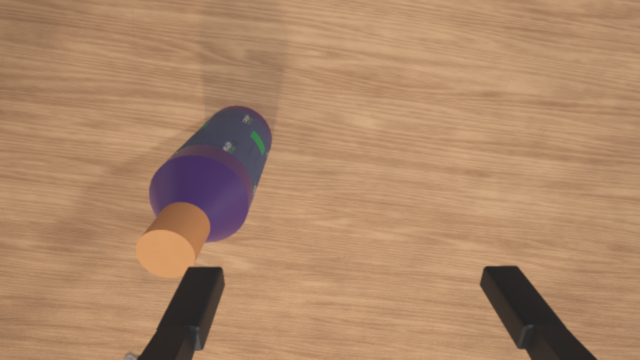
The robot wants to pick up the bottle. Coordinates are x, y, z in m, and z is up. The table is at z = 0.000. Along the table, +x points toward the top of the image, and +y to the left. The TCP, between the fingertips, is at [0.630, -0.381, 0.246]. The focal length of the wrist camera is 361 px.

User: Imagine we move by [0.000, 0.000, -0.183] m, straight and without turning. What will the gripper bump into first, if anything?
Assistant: Nothing

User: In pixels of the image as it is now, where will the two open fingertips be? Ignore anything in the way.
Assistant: [282, 113] and [378, 113]

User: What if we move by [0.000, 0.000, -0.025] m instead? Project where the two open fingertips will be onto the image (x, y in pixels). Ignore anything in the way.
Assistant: [241, 228] and [450, 228]
